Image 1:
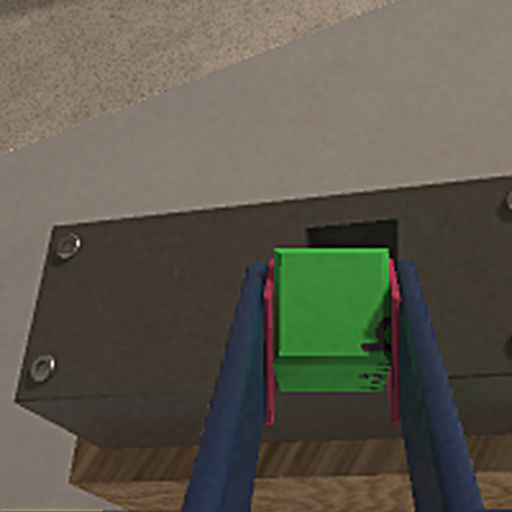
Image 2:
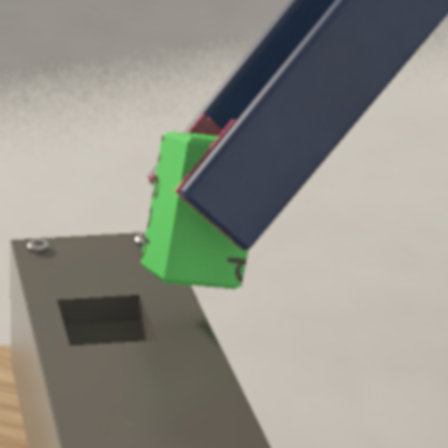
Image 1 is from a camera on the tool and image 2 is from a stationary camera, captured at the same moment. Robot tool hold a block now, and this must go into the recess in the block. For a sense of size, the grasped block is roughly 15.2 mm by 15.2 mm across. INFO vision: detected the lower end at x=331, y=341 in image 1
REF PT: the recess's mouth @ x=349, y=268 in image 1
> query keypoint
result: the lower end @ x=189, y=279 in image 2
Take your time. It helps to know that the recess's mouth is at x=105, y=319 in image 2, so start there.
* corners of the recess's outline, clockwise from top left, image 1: x=305, y=227, x=398, y=218, x=396, y=311, x=299, y=318
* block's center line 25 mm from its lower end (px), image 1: x=331, y=305
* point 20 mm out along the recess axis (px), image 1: x=310, y=215
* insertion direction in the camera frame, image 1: [0.31, 0.53, 0.79]
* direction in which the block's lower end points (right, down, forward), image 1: [0.00, 0.39, 0.92]
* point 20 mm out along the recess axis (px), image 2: x=111, y=226
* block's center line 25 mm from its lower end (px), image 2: x=213, y=145
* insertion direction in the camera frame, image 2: [0.01, 0.80, 0.60]
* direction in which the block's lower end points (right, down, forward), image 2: [-0.12, 0.95, 0.30]
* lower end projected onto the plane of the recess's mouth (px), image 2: x=185, y=313
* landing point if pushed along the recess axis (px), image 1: x=346, y=358
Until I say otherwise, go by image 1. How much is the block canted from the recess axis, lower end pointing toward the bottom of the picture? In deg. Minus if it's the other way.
-10
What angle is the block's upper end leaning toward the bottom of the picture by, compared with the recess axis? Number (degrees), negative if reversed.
10
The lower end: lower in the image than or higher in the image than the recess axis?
lower
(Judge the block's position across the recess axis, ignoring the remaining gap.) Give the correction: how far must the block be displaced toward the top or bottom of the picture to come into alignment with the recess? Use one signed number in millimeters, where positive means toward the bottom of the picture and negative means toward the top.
-16 mm
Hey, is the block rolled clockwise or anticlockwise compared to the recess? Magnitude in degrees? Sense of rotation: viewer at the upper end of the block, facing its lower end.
anticlockwise, 2°
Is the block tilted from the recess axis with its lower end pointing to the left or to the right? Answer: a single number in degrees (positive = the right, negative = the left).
-18
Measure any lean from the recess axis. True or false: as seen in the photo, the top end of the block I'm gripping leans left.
False
